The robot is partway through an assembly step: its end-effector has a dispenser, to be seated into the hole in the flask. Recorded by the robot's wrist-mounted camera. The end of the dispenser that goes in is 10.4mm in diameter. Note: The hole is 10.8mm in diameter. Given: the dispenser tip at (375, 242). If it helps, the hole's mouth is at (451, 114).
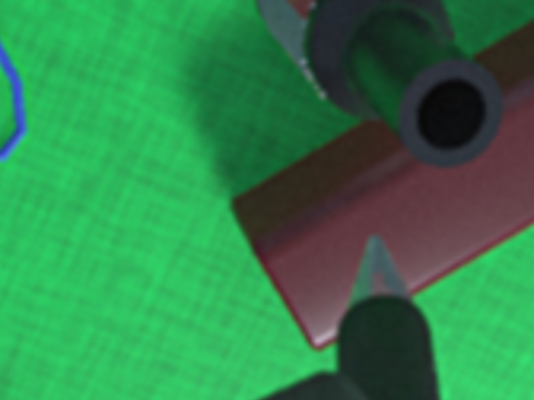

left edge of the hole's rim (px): (415, 118)
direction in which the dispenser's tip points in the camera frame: [-0.04, -0.52, 0.85]
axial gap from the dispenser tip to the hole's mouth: 0.0192 m
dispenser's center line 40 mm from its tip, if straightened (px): (468, 374)
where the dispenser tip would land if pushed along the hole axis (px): (340, 193)

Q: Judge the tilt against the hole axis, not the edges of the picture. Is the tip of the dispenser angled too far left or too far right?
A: Too far right

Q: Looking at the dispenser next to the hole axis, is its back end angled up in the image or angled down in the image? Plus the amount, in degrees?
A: up, 1°

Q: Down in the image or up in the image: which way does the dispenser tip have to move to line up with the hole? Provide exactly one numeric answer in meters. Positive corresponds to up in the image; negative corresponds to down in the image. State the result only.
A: 0.0103

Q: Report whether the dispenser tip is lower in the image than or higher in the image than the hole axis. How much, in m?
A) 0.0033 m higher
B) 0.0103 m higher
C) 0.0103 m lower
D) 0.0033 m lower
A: C
